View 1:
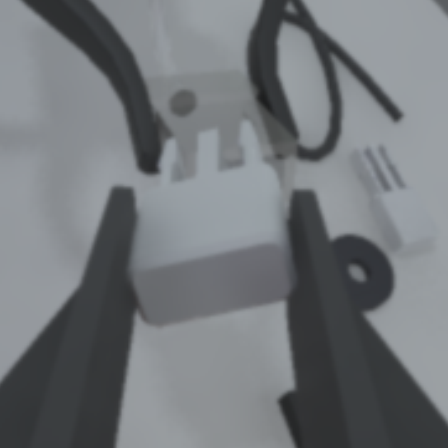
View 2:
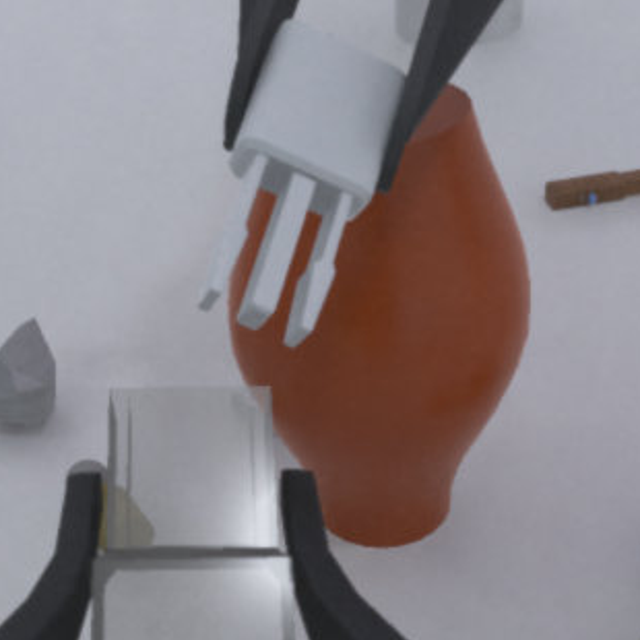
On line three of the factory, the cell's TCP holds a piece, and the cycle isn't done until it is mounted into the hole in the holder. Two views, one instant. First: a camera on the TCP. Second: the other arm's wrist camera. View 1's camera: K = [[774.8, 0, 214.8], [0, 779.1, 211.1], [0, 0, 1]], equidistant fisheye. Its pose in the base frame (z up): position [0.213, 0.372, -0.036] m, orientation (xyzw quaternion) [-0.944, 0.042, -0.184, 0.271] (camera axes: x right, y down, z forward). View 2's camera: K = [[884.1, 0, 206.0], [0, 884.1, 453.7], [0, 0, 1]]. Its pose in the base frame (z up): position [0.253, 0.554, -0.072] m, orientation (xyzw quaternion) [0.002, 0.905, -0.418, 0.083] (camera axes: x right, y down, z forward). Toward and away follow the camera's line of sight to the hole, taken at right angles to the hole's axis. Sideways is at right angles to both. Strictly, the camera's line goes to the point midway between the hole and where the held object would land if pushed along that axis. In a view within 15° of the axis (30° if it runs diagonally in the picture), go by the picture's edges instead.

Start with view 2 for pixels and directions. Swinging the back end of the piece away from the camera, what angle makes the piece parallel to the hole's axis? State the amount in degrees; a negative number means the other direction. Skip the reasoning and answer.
3

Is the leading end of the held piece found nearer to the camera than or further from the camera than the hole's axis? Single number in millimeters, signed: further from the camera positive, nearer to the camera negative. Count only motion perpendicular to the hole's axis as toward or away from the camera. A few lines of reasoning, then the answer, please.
View 2: tip at [253, 319], hole at [190, 405]
View 1: tip at [213, 148], hole at [242, 178]
Let g be the gap along the axis, d the offset away from view 2's camera, and s the offset to the right in view 2
s ≈ 9.4 mm
In view 2 it looks 11.8 mm out along the axis: 0.92 g - 0.39 d + 0.02 s = 11.8
In view 1 it looks -7.2 mm out along the axis: 0.56 g + 0.65 d - 0.51 s = -7.2
Solving: g = 8.1 mm, d = -10.7 mm
Final answer: -10.7

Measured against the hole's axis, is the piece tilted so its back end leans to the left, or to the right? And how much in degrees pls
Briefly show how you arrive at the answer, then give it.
Tip at [253, 319]
30 mm back along its center line: [311, 142]
If it were straight, that would be at [246, 141]
The difference has a component of 64.5 px to the right
At about 6.73 px/mm, that's 64.5 / 6.73 = 9.6 mm
Its back end leans asin(9.6 / 30) = 19° that way, so its tip points to the left
Final answer: 19 degrees right

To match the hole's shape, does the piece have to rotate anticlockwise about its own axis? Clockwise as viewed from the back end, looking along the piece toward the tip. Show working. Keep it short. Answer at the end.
Across its tip, its midline runs from [203, 298] to [302, 339]
Matched to the hole, that would run from [201, 304] to [306, 334]
So it's rolled about 15° anticlockwise
Final answer: No

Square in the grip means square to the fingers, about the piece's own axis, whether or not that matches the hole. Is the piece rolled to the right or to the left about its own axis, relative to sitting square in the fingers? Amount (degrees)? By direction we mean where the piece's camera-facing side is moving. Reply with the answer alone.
15 degrees right
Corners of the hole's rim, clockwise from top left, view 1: [198, 164], [285, 153], [283, 191], [198, 203]
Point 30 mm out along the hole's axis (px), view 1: [305, 259]
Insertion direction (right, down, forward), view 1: [-0.32, -0.47, 0.82]
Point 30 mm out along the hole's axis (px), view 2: [188, 230]
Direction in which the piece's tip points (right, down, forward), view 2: [-0.30, 0.91, -0.27]
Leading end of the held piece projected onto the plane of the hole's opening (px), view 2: [255, 372]
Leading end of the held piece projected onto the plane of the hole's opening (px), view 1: [199, 130]

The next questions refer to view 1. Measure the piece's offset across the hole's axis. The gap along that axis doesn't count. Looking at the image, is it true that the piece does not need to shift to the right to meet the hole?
No

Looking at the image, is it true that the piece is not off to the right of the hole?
Yes
